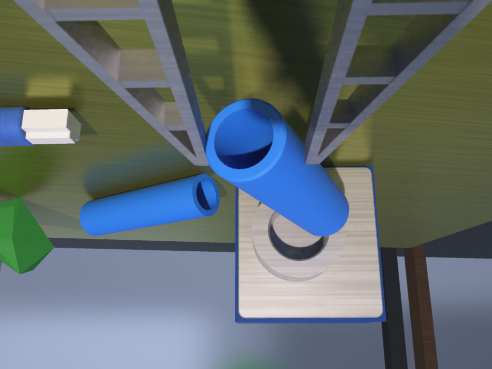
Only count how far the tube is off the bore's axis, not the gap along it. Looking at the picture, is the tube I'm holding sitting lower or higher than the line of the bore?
higher
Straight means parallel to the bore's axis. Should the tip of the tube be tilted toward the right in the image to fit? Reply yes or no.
no
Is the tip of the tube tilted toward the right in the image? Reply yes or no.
yes
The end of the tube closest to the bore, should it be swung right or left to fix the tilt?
It should be swung left.
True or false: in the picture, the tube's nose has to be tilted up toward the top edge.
False
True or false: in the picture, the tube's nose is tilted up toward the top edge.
True
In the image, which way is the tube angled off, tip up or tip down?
Tip up
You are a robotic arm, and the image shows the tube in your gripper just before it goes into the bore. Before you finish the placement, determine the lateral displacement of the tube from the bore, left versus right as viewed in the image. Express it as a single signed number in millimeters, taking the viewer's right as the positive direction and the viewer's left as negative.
+9.0 mm
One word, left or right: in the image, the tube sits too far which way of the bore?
right
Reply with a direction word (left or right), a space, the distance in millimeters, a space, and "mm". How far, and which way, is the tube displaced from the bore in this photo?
right 9.0 mm
